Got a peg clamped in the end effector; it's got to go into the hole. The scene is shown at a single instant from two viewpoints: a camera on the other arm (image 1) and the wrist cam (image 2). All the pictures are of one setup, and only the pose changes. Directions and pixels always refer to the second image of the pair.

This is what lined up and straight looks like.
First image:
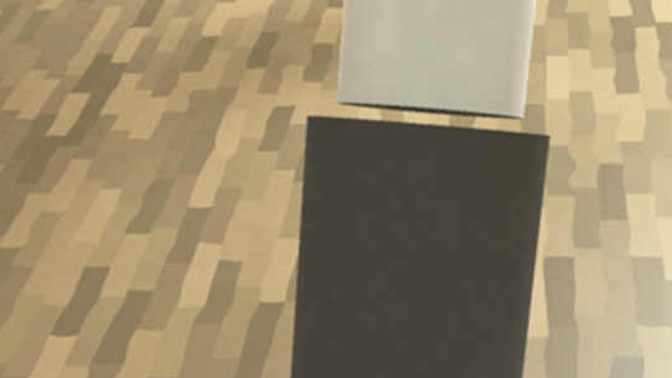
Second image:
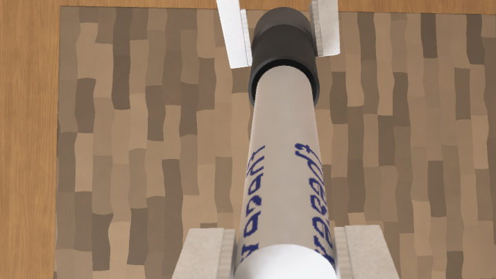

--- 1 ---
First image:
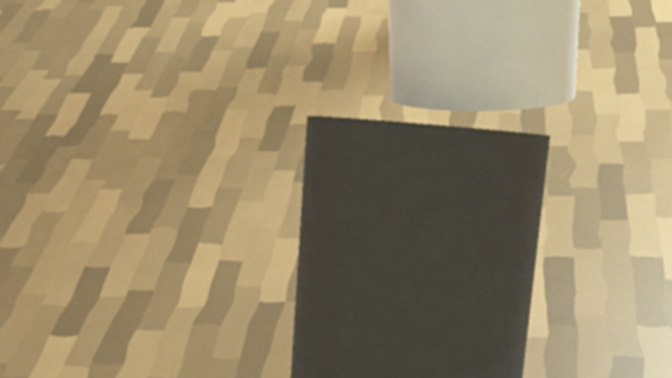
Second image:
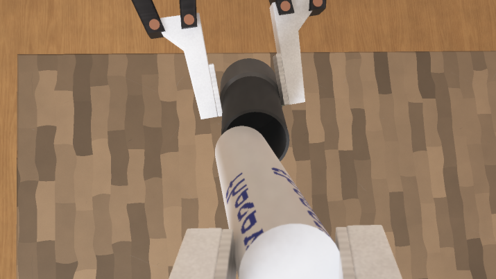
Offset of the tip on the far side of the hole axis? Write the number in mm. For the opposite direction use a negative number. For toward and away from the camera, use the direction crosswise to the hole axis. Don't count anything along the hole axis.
2.6
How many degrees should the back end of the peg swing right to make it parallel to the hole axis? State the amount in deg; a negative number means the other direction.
-5
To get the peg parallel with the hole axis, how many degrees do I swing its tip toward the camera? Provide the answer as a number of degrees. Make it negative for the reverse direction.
11
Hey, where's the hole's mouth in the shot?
(255, 141)
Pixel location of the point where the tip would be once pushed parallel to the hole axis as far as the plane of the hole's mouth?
(241, 148)
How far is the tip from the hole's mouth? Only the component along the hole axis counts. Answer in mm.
3.9 mm

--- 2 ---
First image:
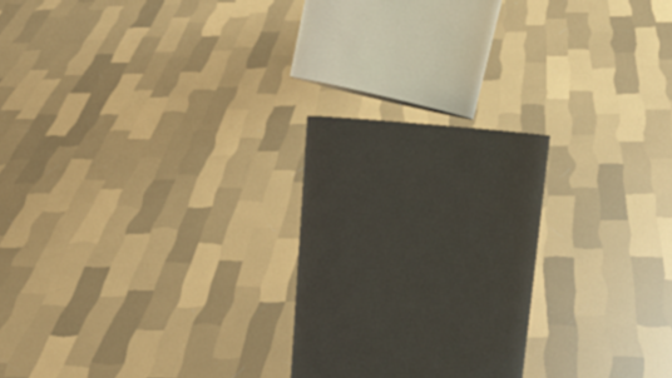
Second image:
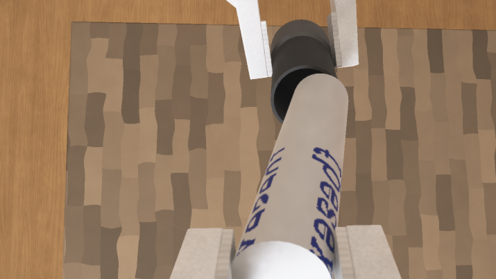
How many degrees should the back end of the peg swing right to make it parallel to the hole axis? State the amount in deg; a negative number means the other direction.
8
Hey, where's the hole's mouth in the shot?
(306, 99)
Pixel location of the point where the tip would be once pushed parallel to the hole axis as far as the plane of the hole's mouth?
(320, 97)
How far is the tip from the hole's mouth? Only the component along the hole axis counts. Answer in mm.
2.6 mm

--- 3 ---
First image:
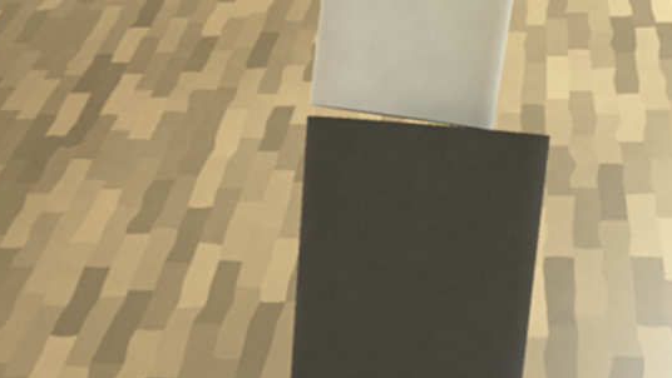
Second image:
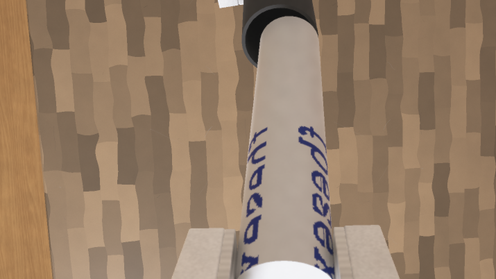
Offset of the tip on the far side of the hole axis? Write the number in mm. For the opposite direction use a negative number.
1.0
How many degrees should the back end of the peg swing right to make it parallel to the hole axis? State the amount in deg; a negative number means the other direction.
3
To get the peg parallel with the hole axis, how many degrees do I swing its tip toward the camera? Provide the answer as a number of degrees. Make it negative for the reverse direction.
1
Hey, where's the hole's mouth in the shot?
(280, 41)
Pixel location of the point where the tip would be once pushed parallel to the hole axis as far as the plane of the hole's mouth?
(289, 43)
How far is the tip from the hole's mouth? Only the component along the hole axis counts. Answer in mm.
0.7 mm
